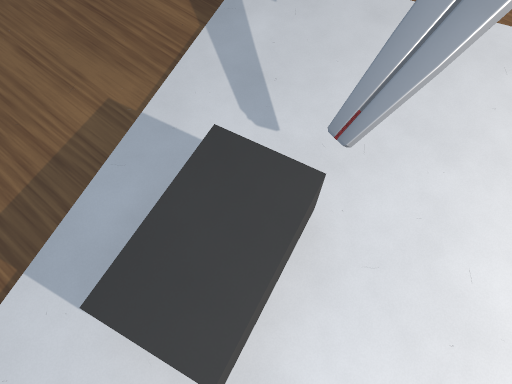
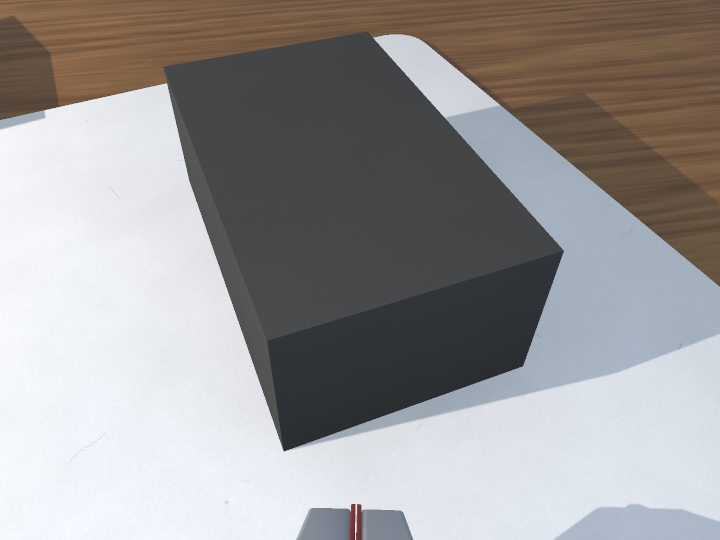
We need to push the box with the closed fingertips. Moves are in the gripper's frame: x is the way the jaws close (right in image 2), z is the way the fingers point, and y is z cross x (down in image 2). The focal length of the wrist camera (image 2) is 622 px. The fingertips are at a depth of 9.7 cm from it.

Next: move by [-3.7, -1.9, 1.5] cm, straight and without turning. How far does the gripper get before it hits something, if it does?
All the way

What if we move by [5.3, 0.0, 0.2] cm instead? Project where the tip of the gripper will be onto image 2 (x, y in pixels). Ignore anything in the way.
[692, 533]

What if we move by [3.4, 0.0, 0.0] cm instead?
[572, 536]
